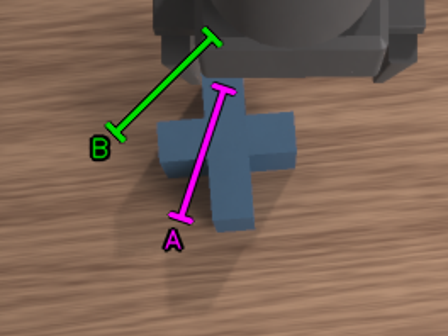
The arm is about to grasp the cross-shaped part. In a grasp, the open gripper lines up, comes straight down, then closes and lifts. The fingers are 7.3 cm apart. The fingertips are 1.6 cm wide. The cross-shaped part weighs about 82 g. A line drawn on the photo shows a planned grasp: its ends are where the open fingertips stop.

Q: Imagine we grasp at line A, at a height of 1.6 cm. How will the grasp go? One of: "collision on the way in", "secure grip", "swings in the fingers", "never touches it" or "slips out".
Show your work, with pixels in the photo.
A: Open fingertips: [180, 217] and [223, 89]
Way in: a finger hits the cross-shaped part at [233, 81].
Answer: collision on the way in
